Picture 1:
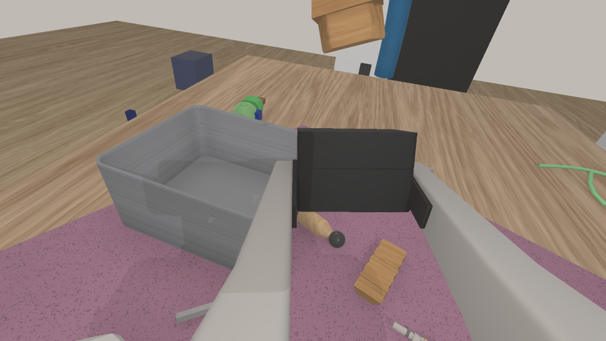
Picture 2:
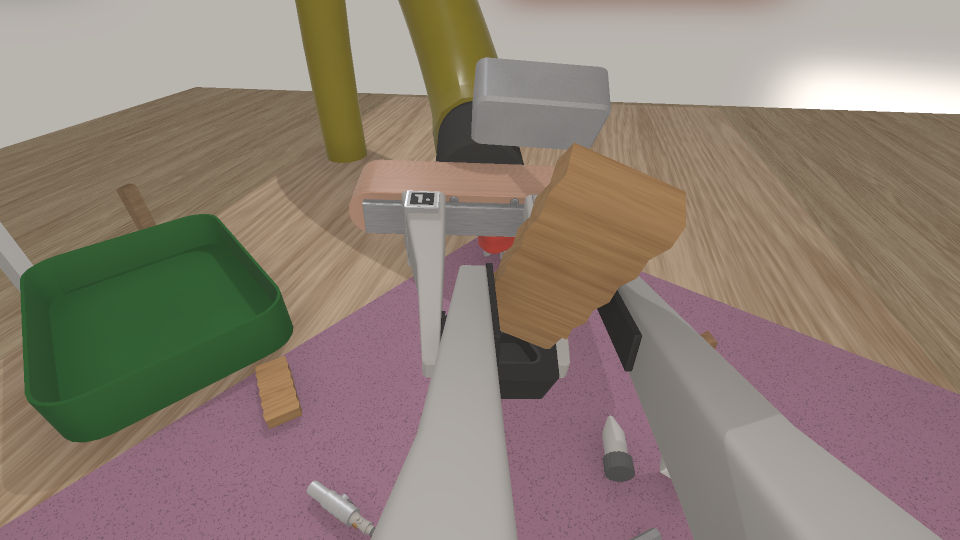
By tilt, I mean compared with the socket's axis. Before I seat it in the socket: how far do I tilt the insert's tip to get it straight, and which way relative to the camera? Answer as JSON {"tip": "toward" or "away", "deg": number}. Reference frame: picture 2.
{"tip": "away", "deg": 7}
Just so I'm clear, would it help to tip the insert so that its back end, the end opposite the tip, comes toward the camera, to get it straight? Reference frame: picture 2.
Yes
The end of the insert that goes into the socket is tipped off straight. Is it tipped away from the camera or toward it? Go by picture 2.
toward
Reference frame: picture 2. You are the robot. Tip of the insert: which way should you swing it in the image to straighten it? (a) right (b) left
a
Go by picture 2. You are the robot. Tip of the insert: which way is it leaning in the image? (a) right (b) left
b
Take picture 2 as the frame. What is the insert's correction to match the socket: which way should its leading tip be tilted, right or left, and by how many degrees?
Right, 10 degrees
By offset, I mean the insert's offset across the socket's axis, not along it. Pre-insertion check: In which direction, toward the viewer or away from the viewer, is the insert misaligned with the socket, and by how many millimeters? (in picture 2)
Toward the viewer, 3.6 mm
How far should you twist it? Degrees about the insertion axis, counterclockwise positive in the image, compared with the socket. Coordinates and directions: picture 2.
+18
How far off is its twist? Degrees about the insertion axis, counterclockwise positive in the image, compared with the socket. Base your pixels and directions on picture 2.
-18
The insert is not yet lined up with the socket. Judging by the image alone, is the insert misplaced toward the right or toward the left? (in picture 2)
Toward the right
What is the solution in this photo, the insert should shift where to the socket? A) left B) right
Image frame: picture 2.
A
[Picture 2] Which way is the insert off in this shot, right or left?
It's off to the right.
